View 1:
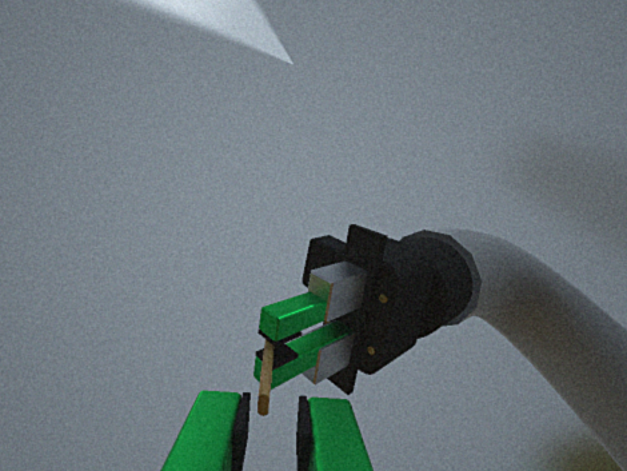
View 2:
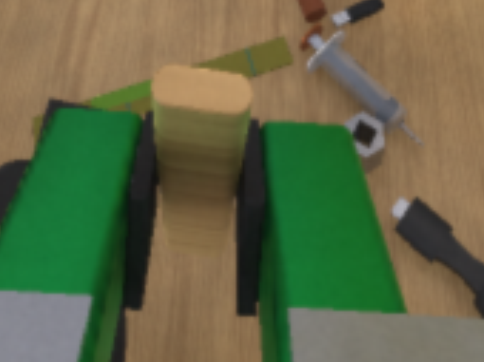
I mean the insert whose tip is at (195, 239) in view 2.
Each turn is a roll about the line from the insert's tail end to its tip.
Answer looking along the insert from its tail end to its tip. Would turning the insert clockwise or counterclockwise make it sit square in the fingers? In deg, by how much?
Counterclockwise, 5 deg
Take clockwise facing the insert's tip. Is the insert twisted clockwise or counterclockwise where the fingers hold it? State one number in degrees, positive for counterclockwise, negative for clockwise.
5
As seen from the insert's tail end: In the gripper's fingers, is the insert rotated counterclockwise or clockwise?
Clockwise
